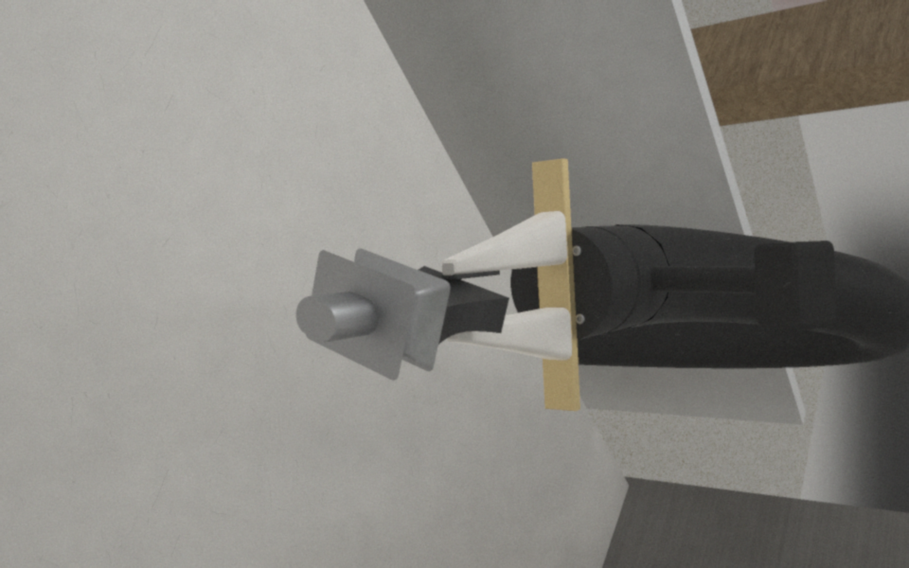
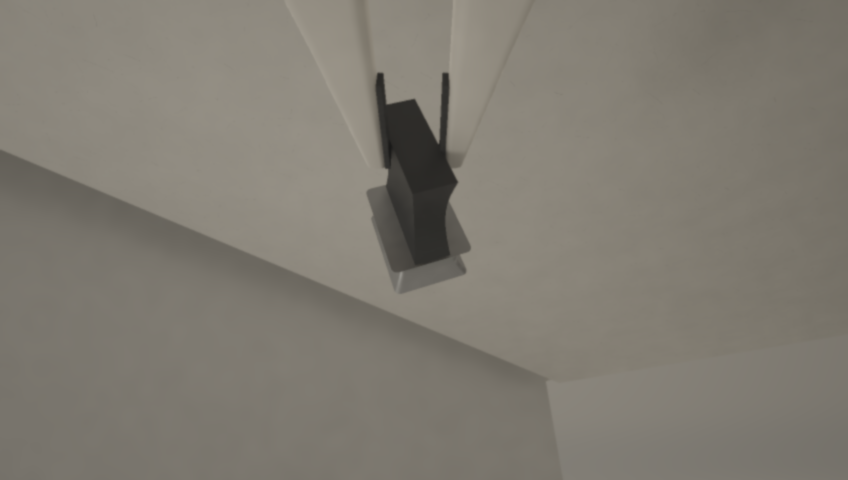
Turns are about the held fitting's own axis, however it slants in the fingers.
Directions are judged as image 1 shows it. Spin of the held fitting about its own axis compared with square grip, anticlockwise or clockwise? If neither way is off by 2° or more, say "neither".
clockwise
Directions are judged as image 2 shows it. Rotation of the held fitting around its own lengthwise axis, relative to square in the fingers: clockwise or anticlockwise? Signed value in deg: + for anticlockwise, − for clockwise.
+19
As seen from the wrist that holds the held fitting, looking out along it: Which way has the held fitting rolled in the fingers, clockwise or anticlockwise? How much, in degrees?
19° anticlockwise
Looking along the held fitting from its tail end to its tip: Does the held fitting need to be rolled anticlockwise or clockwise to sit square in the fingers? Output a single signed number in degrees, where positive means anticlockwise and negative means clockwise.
-19
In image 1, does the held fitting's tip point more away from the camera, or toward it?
toward
